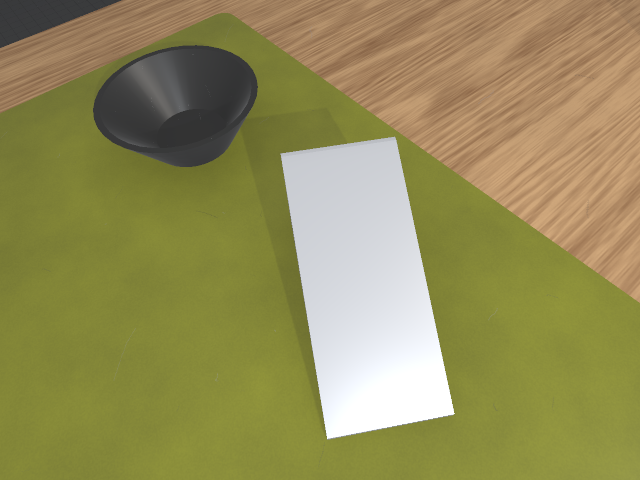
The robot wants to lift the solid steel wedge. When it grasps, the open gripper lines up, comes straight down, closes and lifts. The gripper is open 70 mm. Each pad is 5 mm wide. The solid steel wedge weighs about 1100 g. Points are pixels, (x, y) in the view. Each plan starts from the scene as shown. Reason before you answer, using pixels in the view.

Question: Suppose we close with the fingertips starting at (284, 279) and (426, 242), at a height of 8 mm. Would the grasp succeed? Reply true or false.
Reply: Way in: clear.
The fingers overlap it by 27 mm from their tips.
Width at the pads: 50 mm
Once gripped, the pads press on it about 5° from head-on.
Weight: about 1100 g
Center of mass: (354, 255), 2 mm horizontally from the middle of where it's gripped
The pads can hold that.
Answer: true

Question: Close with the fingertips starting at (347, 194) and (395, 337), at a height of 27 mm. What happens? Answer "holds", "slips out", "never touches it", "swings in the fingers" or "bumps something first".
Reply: Way in: a finger hits the solid steel wedge at (347, 155).
Answer: bumps something first

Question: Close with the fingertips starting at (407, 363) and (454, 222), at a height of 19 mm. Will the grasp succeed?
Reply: Way in: clear.
The fingers overlap it by 3 mm from their tips.
They meet a corner or a slope.
That's too steep for friction to hold.
Answer: No

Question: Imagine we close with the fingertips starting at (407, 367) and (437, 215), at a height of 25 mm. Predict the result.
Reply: Way in: clear.
The fingers overlap it by 1 mm from their tips.
They only catch its edge, so the first finger pushes it aside.
Answer: A finger catches its edge, and pushes it aside.

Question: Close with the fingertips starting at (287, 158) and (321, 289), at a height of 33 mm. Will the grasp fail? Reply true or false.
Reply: Way in: clear.
The fingers overlap it by 14 mm from their tips.
They meet a corner or a slope.
That's too steep for friction to hold.
Answer: true
